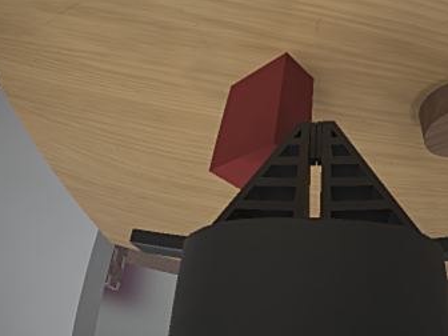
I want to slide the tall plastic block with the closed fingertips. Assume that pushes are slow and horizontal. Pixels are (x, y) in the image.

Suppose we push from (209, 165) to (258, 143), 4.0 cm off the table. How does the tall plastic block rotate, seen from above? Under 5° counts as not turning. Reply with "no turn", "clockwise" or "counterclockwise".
counterclockwise
